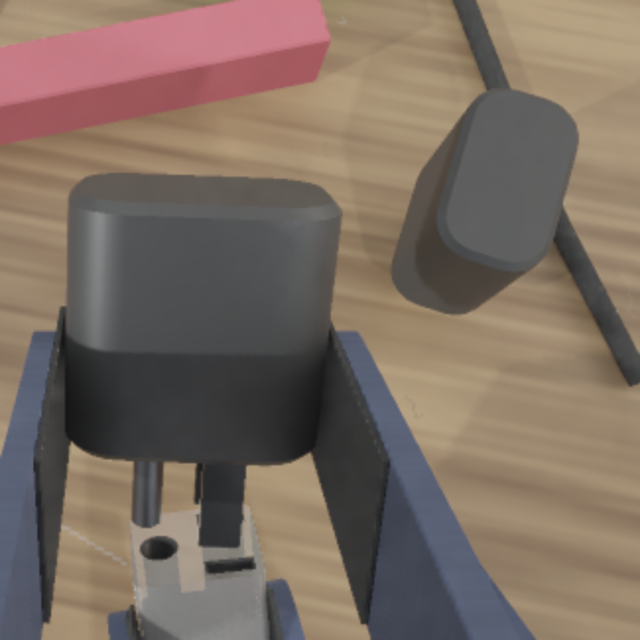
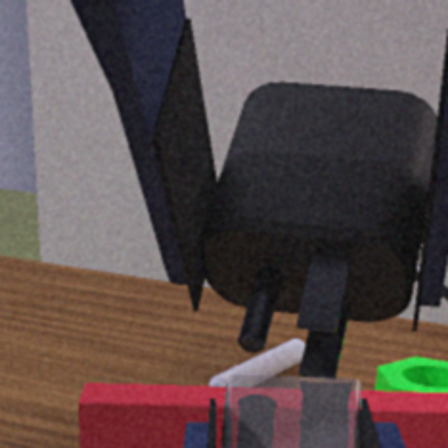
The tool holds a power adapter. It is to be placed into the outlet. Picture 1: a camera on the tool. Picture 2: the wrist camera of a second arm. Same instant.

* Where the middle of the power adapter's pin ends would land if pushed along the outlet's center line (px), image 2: (283, 391)
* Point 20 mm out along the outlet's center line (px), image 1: (184, 442)

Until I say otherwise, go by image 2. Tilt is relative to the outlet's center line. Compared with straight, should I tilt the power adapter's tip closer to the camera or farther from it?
Farther from the camera.

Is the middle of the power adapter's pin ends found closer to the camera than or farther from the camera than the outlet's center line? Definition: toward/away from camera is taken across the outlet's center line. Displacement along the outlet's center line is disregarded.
Closer

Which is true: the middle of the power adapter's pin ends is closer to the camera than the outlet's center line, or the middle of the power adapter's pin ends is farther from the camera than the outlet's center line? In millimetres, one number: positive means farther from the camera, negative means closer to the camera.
-4.3
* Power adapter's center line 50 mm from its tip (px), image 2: (337, 144)
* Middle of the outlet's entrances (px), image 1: (194, 544)

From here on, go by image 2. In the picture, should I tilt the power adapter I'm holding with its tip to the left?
No

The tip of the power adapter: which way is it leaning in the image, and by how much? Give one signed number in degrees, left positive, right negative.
9°
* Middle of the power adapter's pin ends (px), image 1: (182, 523)

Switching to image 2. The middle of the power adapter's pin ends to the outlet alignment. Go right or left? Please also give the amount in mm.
Right, 1.7 mm

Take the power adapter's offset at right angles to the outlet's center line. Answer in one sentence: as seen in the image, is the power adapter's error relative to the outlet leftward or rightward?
Its error is leftward.
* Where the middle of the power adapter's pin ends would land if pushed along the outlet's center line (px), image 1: (187, 562)
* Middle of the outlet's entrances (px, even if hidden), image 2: (293, 405)
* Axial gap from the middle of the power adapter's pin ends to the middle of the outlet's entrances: 7.8 mm
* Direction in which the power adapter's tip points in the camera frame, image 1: [-0.03, 0.93, 0.36]
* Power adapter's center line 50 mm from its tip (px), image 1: (202, 214)
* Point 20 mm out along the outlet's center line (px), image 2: (298, 304)
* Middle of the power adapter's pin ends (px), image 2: (285, 350)
